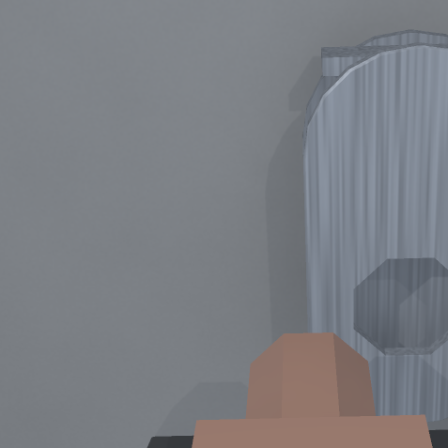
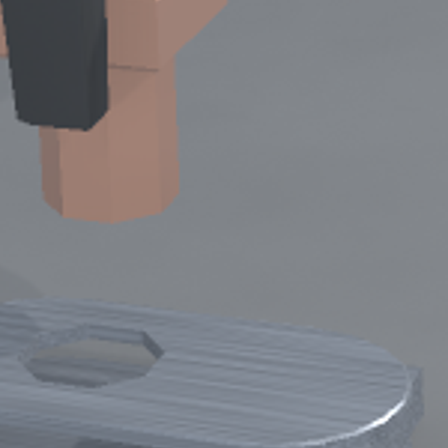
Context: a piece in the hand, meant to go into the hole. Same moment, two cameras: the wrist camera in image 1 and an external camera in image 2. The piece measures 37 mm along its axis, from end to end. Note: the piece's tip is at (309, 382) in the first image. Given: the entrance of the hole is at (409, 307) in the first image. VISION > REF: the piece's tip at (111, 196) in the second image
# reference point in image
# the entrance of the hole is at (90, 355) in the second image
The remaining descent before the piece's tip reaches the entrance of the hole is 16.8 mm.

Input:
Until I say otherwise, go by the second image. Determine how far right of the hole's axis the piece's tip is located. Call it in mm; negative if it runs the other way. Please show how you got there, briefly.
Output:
Tip at (111, 196), hole at (90, 355)
Gap along the axis ≈ 16.8 mm
Pushed straight in, it lands at (116, 301)
Its miss has a component of 28.4 px right
Scale that way ≈ 6.93 px/mm
Offset = 28.4 / 6.93 = 4.1 mm
=> 4.1
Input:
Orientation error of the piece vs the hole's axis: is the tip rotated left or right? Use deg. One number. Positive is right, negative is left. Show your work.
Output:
Tip at (111, 196)
10 mm back along its center line: (108, 132)
If it were straight, that would be at (108, 132)
The difference has a component of 0.0 px left
At about 6.93 px/mm, that's 0.0 / 6.93 = 0.0 mm
Its tail end leans asin(0.0 / 10) = 0° that way
=> 0
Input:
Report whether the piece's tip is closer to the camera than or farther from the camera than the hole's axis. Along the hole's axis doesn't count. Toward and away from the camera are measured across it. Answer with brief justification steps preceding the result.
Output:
The second image: tip at (111, 196), hole at (90, 355)
The first image: tip at (309, 382), hole at (409, 307)
Let g be the gap along the axis, d the offset away from the second image's camera, and s the offset to the right in the second image
s ≈ 4.1 mm
In the second image it looks 22.7 mm out along the axis: 0.9 g + 0.43 d = 22.7
In the first image it looks -18.1 mm across the axis (right is positive): -0.99 d - 0.17 s = -18.1
Solving: g = 16.8 mm, d = 17.6 mm
=> farther
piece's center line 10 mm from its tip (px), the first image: (310, 424)
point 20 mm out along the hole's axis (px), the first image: (426, 376)
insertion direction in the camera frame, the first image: [0.00, -0.37, 0.93]
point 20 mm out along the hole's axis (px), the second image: (84, 225)
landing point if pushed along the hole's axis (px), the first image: (308, 325)
